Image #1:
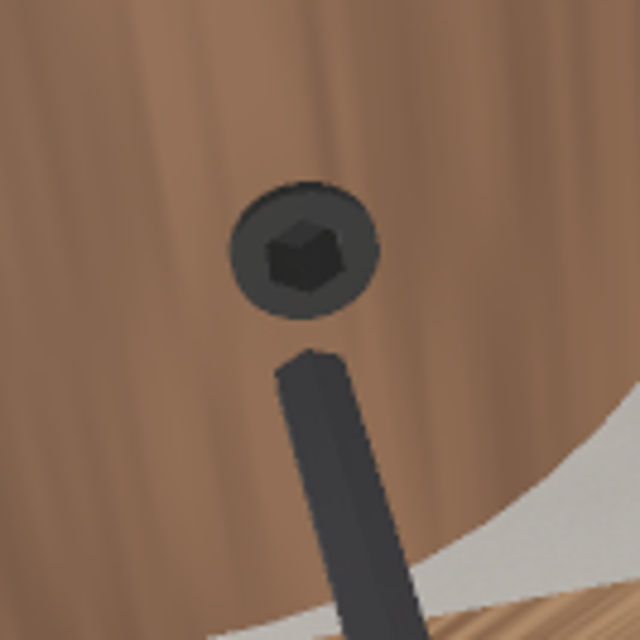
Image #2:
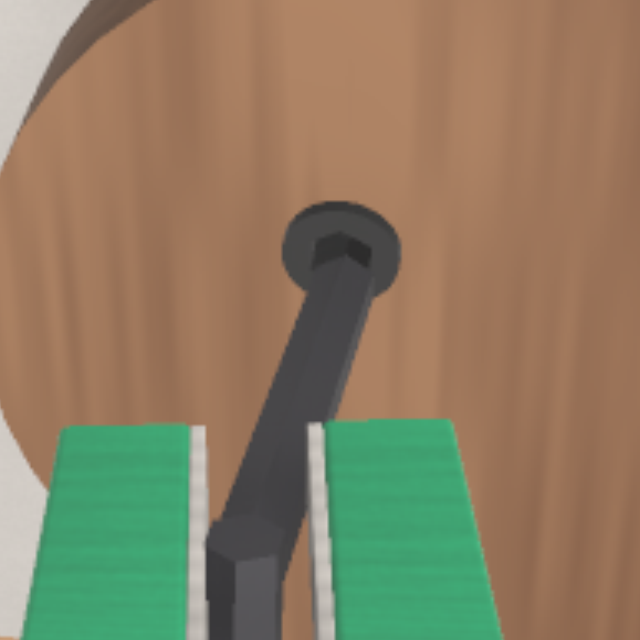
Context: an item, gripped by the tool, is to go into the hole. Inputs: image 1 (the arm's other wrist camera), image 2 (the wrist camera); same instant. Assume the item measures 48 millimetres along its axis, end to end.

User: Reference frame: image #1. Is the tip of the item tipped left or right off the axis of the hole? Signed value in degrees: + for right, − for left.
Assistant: -1

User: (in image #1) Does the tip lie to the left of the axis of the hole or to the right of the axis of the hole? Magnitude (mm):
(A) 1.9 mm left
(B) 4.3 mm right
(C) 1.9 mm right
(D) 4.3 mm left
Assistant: A

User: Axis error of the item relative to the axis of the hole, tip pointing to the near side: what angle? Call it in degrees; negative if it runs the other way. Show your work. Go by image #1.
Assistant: Tip at (309, 373)
20 mm back along its center line: (368, 578)
If it were straight, that would be at (350, 537)
The difference has a component of 48.7 px to the far side
At about 11.6 px/mm, that's 48.7 / 11.6 = 4.2 mm
Its back end leans asin(4.2 / 20) = 12° that way, so its tip points to the near side
Final answer: 12

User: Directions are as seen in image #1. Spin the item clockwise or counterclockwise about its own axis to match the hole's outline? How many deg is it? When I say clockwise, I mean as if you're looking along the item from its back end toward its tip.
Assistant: 0°

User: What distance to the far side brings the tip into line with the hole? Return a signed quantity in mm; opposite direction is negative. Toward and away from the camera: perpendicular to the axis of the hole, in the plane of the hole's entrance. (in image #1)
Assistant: -4.3

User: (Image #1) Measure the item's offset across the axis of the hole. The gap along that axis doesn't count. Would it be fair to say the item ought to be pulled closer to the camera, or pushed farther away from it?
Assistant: pulled
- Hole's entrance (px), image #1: (306, 257)
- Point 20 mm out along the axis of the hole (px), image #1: (345, 403)
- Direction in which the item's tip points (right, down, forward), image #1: [-0.24, -0.68, 0.69]
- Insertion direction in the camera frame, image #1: [-0.18, -0.53, 0.83]
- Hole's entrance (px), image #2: (340, 258)
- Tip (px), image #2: (345, 282)
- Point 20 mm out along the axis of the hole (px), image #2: (312, 401)
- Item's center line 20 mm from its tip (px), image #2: (306, 394)
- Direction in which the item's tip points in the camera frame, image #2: [0.19, -0.37, 0.91]
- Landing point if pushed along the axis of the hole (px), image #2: (356, 222)
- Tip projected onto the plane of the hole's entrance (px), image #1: (293, 309)

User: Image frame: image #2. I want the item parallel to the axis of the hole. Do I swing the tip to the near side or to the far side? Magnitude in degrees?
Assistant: 11° to the near side

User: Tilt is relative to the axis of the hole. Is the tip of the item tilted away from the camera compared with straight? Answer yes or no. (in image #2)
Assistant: yes

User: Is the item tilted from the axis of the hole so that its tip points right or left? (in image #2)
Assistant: Right

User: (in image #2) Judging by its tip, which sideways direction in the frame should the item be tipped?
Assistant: Left
